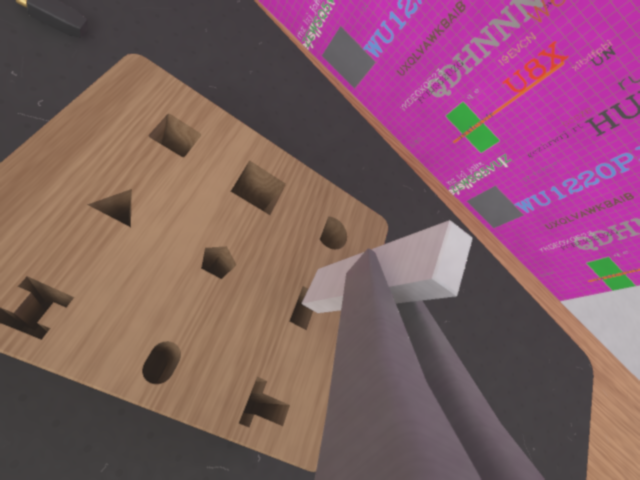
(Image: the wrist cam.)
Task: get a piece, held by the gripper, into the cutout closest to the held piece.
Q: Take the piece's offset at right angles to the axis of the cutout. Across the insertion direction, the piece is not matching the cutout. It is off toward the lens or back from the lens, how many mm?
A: Back from the lens, 4.7 mm.

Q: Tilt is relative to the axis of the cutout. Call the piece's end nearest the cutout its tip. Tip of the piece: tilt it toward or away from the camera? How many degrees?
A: Toward, 6°

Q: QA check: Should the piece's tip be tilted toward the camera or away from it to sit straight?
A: The tip should be tilted 6° toward the camera.

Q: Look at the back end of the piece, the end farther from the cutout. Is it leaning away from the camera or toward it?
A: Toward it

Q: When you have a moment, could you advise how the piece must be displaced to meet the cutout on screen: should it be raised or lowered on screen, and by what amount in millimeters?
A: Lowered, 4.3 mm

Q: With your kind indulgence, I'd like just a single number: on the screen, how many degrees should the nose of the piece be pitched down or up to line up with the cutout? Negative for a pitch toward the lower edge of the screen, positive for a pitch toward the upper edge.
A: -5°

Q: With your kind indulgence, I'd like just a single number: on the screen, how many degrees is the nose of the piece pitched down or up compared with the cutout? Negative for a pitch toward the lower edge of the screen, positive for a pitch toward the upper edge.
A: +5°

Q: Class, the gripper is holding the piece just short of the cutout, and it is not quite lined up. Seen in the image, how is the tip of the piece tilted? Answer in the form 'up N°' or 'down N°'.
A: up 5°
